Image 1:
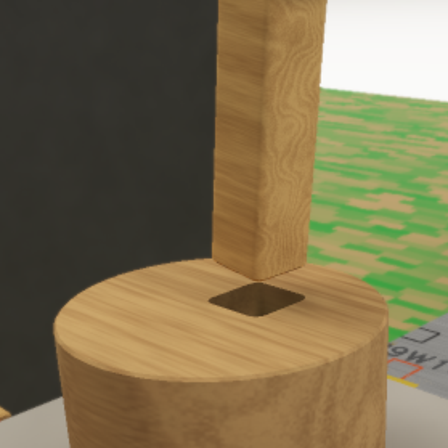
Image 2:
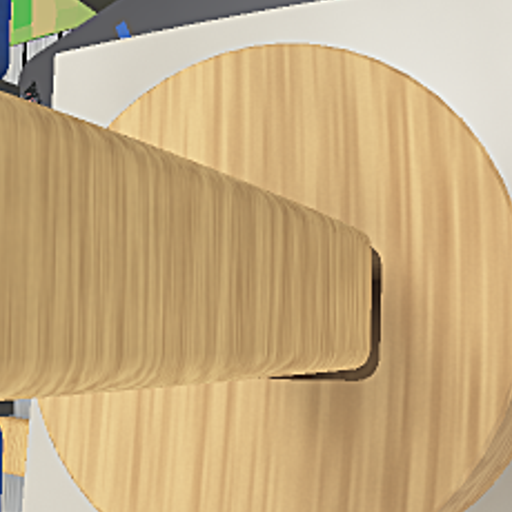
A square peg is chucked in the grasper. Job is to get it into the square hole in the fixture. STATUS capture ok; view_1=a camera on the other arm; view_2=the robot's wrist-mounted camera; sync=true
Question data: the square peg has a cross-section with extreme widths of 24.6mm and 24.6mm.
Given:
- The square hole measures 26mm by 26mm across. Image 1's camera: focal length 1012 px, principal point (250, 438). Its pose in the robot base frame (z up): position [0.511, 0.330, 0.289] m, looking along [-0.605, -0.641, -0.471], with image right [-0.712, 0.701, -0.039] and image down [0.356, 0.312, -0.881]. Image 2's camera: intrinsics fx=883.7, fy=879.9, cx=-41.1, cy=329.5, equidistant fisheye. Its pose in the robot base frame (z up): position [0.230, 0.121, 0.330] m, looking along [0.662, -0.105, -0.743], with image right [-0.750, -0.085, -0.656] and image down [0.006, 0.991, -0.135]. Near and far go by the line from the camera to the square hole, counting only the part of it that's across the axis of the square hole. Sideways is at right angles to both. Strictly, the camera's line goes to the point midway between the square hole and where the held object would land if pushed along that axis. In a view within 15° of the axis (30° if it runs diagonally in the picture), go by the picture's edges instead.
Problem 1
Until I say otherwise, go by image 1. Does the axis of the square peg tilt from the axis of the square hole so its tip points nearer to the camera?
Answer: no

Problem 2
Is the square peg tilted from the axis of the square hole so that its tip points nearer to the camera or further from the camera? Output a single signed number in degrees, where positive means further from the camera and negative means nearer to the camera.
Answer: 5

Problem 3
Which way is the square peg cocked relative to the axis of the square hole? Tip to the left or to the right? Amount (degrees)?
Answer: left, 5°

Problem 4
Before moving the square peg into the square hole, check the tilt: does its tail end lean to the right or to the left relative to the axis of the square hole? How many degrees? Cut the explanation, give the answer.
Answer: right, 5°

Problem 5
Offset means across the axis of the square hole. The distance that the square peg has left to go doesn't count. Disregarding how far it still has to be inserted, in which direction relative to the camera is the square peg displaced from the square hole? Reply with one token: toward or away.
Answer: away

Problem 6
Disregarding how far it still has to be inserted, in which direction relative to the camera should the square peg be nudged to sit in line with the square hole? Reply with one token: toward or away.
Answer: toward

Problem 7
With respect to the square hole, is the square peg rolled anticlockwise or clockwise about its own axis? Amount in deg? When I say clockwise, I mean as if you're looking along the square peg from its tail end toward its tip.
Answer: clockwise, 1°

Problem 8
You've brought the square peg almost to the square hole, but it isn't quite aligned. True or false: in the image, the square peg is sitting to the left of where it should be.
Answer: False

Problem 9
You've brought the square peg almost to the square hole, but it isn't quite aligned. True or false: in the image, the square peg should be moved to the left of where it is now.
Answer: True

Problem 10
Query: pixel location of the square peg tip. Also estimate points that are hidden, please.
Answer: (258, 263)

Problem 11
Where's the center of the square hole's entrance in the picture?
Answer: (256, 299)

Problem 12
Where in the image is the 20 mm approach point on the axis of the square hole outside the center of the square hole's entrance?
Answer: (254, 241)

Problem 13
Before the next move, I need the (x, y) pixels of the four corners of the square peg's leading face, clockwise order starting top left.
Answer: (212, 260), (260, 245), (305, 265), (257, 282)

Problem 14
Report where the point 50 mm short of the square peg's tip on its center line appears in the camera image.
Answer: (266, 113)

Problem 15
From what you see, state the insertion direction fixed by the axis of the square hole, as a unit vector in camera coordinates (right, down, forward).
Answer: [0.04, 0.88, 0.47]

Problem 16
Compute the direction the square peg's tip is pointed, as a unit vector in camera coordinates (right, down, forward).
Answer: [-0.04, 0.83, 0.55]

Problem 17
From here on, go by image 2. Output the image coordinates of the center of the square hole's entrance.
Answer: (316, 312)

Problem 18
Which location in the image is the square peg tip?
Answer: (307, 298)

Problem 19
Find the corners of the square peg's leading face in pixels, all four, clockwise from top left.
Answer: (251, 238), (366, 234), (365, 362), (249, 358)

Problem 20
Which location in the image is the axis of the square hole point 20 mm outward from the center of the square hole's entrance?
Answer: (280, 294)

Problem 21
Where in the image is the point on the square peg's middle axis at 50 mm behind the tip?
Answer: (181, 281)

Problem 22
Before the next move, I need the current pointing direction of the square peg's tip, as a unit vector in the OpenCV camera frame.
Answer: [0.66, 0.01, 0.75]

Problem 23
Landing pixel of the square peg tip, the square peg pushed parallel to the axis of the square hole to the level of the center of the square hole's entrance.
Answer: (327, 308)

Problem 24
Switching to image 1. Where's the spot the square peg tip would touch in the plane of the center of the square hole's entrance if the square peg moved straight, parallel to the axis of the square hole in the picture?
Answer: (260, 296)

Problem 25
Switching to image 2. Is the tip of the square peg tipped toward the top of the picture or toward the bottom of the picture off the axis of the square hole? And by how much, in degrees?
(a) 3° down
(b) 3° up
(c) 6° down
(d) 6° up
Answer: d

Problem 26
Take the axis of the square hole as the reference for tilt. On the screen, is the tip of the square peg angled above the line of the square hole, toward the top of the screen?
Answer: Yes
